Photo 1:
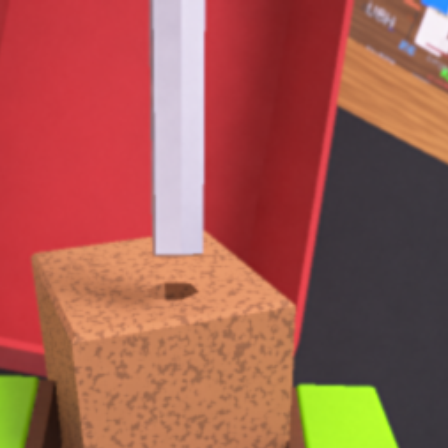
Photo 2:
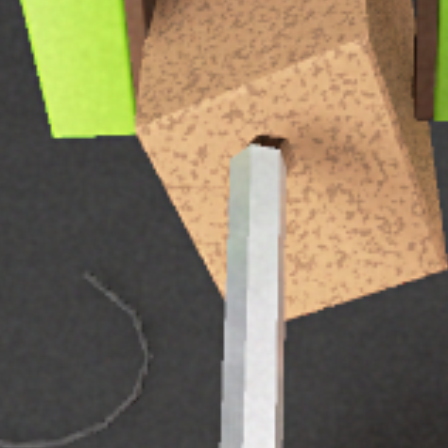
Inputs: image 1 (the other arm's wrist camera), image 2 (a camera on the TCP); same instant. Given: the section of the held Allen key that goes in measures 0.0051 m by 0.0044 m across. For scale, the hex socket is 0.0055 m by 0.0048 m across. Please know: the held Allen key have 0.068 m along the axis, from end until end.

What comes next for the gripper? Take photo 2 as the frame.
Tilt the held Allen key's rear end 15 deg toward the camera, pivoting on its leading end. Roll it 8 deg counterclockwise, as seen from its rear end. Move the held Allen key 1 mm right and 3 mm away from the camera. Then guide it straight in.
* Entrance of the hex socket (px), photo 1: (172, 290)
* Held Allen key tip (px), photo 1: (177, 256)
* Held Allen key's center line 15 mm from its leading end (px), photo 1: (176, 85)
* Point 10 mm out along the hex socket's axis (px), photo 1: (168, 191)
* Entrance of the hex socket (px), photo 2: (268, 159)
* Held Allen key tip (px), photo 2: (258, 161)
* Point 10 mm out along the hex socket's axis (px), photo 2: (267, 226)
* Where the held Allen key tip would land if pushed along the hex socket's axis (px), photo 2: (259, 131)
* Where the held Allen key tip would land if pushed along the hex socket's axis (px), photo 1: (178, 301)
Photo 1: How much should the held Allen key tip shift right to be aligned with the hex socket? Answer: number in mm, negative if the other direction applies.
-1
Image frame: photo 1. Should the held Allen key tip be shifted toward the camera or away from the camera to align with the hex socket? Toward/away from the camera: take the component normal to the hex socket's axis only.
Away
